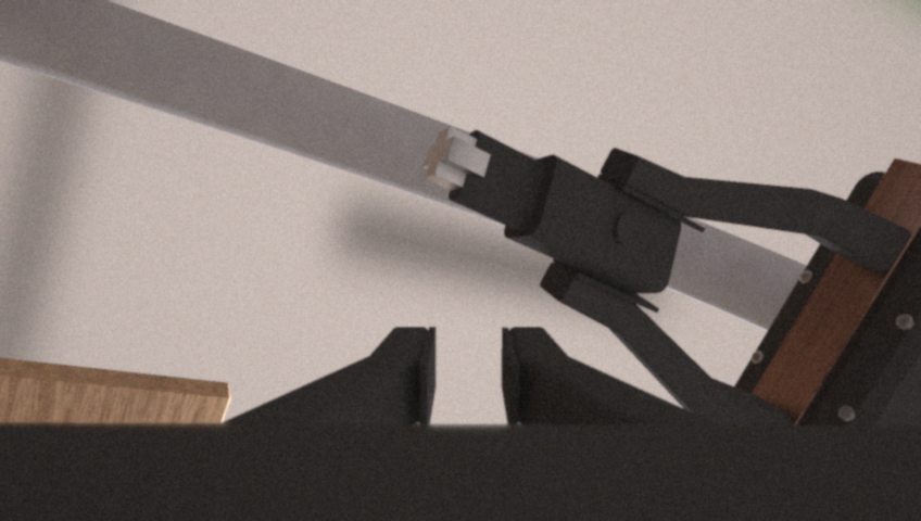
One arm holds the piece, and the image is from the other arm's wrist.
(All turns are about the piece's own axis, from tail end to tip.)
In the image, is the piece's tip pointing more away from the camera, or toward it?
toward
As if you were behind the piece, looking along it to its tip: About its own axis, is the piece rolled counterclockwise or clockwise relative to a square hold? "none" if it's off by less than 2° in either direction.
clockwise
